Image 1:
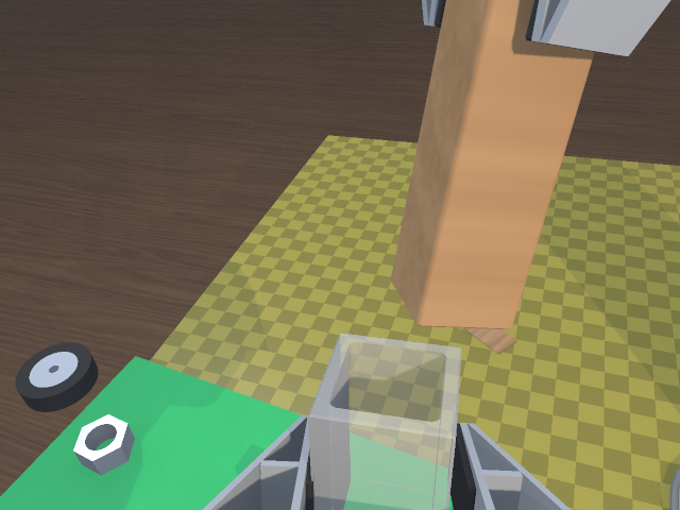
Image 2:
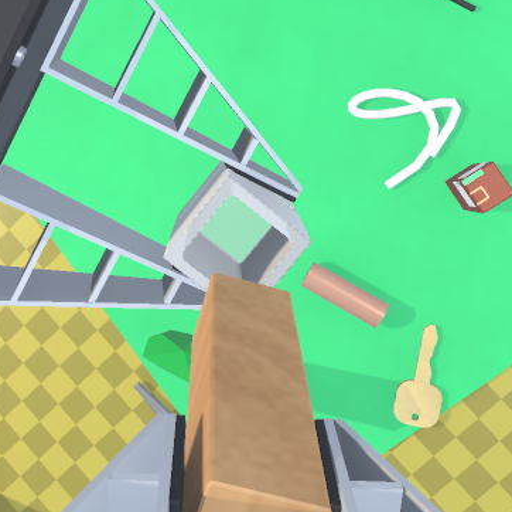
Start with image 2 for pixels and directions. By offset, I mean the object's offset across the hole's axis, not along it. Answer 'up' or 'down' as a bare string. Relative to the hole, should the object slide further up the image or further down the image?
up
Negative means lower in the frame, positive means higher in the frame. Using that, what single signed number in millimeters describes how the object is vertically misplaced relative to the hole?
-12.4 mm
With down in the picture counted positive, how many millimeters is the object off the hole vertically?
12.4 mm
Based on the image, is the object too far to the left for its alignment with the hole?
No
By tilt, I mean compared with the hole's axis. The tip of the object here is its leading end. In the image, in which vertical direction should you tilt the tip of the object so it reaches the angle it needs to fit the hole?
Down
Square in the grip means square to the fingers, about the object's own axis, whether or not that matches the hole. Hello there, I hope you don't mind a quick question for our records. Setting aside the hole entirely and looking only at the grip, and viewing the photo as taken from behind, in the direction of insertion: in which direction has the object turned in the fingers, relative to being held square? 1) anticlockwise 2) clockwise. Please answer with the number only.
2
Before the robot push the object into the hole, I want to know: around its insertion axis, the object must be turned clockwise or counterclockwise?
Clockwise
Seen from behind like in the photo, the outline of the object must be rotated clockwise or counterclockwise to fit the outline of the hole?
clockwise
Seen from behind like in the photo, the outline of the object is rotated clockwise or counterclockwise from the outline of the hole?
counterclockwise
